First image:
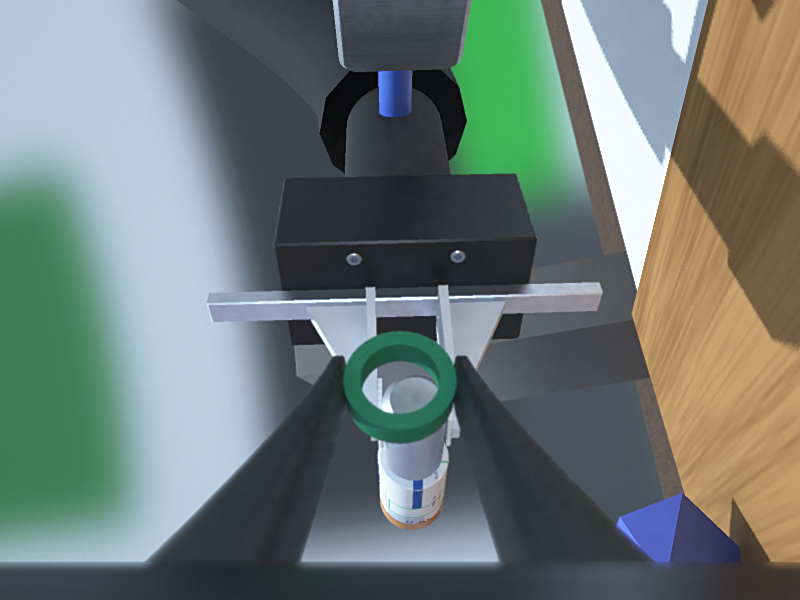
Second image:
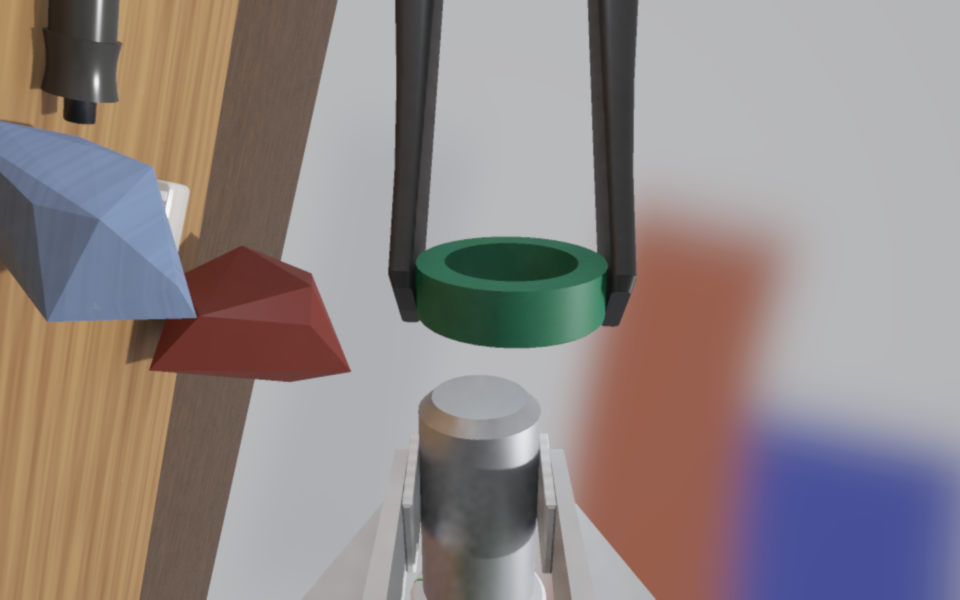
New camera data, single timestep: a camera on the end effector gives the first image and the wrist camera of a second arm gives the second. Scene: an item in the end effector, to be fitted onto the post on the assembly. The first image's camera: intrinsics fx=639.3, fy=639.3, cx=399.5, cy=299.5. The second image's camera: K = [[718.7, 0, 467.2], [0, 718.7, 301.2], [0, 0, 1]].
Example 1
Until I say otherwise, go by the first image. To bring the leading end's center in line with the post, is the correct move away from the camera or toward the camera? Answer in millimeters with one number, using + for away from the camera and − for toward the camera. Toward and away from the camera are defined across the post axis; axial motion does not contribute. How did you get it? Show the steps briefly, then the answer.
The first image: leading end at (400, 393), post at (415, 400)
The second image: leading end at (510, 312), post at (479, 395)
Let g be the gap along the axis, d the offset away from the first image's camera, and s the offset to the right in the first image
s ≈ -4.1 mm
In the first image it looks 1.3 mm out along the axis: 0.48 g + 0.88 d + 0.02 s = 1.3
In the second image it looks 12.2 mm out along the axis: 0.89 g - 0.46 d + 0.03 s = 12.2
Solving: g = 11.4 mm, d = -4.7 mm
Answer: 4.7
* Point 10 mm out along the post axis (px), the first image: (416, 381)
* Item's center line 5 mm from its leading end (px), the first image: (400, 383)
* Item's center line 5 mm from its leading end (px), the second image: (510, 279)
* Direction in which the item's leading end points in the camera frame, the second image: [0.00, 0.94, 0.34]
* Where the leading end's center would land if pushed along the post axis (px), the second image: (508, 382)
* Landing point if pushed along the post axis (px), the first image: (400, 415)

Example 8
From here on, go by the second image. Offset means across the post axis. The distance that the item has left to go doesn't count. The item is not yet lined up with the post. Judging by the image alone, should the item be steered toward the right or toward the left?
Toward the left

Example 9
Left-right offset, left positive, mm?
-4.3 mm
